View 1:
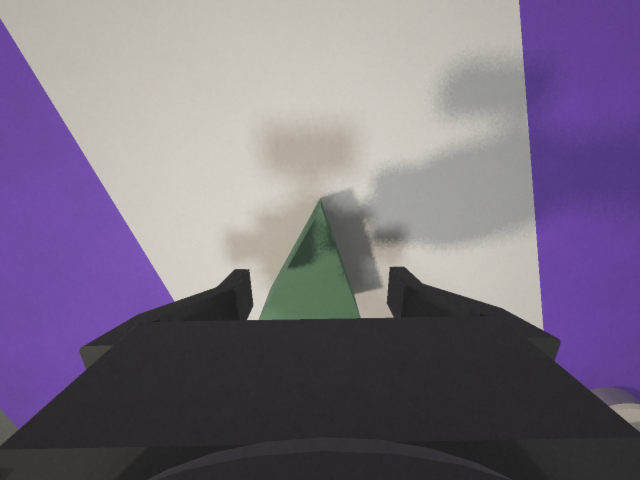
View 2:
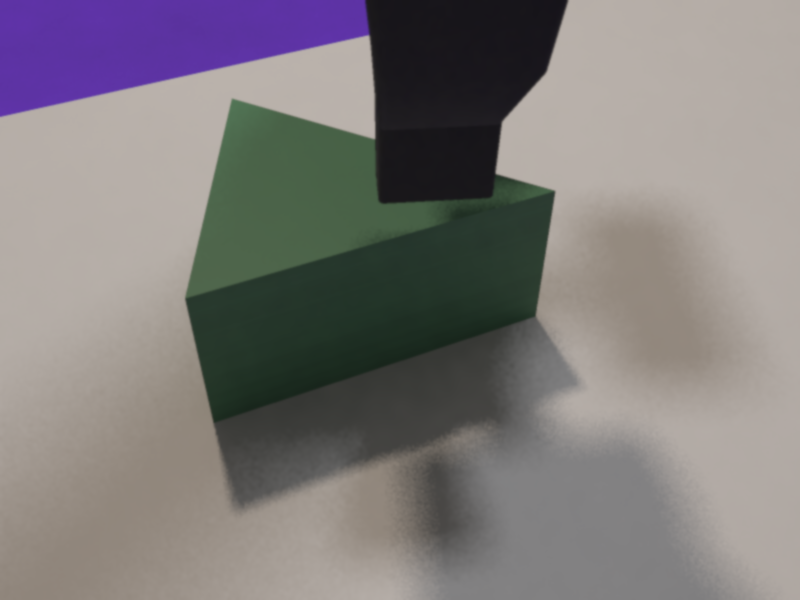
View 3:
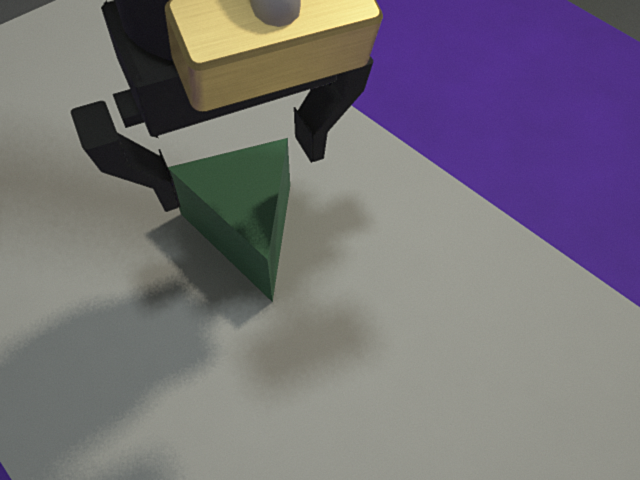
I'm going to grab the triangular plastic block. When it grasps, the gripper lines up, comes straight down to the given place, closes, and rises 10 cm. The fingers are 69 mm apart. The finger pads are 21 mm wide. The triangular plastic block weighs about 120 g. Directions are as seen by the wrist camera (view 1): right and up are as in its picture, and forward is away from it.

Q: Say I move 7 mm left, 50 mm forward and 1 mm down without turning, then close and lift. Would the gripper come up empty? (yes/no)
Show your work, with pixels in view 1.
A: Open fingertips: (262, 275) and (358, 273)
Their height above the table: 30 mm
Way in: clear.
The fingers overlap it by 14 mm from their tips.
Width at the pads: 54 mm
Once gripped, the pads press on it about 25° from head-on.
Weight: about 120 g
Center of mass: (314, 274), 4 mm horizontally from the middle of where it's gripped
The pads can hold that.
Answer: no
